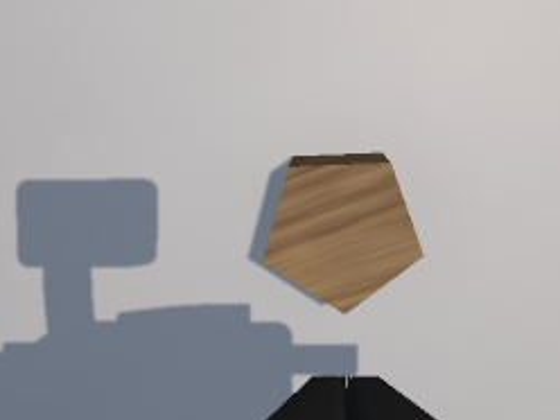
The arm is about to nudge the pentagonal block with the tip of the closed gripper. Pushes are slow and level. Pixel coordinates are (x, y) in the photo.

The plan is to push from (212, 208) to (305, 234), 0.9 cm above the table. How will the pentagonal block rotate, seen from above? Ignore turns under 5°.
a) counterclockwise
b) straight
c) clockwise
a
